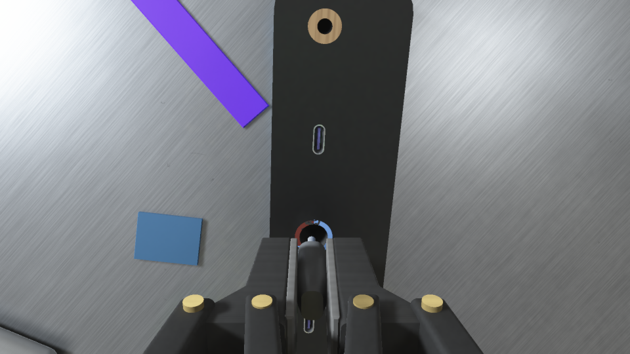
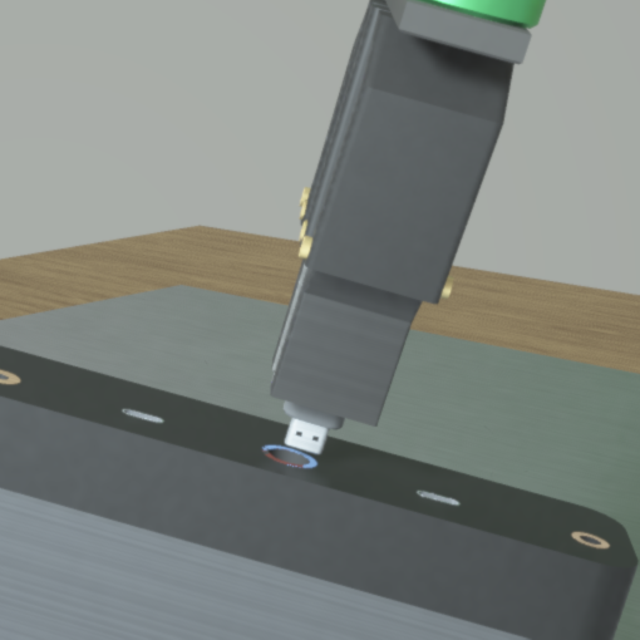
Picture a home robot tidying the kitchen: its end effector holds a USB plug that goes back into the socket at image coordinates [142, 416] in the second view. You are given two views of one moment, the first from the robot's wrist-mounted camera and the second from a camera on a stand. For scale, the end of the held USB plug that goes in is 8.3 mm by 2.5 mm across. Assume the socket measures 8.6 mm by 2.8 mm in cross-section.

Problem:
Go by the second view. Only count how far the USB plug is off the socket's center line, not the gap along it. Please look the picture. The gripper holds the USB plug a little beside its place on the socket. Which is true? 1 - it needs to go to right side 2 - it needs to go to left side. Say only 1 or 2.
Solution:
2

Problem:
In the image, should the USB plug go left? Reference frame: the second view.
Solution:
Yes

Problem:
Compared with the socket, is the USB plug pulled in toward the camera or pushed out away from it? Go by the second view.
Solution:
Pulled in

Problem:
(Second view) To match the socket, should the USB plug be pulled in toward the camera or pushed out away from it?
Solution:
Pushed out
